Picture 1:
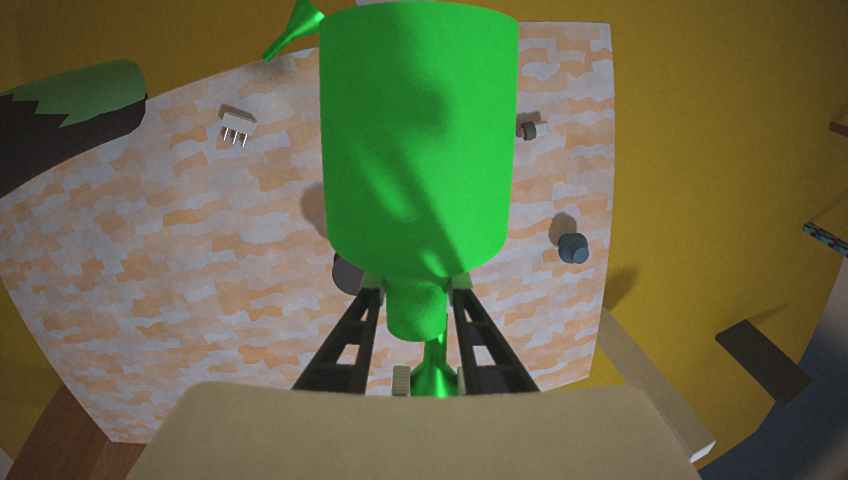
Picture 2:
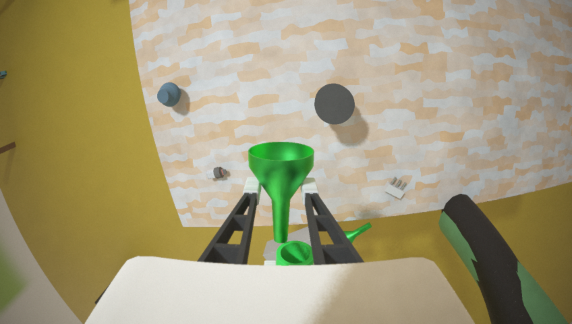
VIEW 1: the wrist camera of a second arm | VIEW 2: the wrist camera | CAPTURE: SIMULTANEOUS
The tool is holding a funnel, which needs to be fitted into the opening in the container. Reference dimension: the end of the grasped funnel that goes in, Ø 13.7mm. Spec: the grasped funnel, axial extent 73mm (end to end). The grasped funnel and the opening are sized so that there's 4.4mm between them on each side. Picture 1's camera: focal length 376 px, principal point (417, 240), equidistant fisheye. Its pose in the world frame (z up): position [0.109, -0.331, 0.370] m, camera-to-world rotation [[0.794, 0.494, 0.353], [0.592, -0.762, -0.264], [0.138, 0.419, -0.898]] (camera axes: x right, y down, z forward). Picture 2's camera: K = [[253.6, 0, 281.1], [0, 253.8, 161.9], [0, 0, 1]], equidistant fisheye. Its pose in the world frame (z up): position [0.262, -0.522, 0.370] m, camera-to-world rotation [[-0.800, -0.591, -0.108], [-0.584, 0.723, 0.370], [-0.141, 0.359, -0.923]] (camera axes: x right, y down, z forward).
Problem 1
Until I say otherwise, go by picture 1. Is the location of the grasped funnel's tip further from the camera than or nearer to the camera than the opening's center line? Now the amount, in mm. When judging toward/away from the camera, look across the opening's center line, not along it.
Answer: Further, 13 mm
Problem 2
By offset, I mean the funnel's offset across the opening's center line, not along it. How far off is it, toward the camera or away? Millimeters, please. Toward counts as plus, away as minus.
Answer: -13 mm
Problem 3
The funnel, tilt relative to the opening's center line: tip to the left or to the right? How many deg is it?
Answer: Right, 1 deg
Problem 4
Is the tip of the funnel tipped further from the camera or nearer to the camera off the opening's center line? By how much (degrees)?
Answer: Nearer, 5 deg
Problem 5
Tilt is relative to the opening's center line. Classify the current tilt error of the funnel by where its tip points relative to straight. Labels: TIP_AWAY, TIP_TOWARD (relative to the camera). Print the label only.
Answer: TIP_TOWARD
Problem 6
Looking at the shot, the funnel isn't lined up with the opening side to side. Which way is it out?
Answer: Right
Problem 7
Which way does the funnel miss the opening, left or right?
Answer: right
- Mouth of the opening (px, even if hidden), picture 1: (416, 324)
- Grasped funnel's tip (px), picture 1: (437, 314)
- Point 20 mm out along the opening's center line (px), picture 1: (416, 356)
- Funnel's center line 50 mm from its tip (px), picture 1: (433, 378)
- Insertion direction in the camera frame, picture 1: [0.01, -0.93, -0.37]
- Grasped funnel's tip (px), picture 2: (280, 239)
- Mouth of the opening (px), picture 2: (295, 252)
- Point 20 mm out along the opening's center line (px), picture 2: (296, 233)
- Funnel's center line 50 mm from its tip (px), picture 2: (280, 181)
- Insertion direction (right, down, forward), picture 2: [0.00, 0.91, 0.41]
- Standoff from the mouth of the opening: 3 mm
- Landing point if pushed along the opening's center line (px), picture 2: (280, 241)
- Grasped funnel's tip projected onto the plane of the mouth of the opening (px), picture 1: (437, 310)
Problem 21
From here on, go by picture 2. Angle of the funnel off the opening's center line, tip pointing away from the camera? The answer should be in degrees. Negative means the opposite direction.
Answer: -5
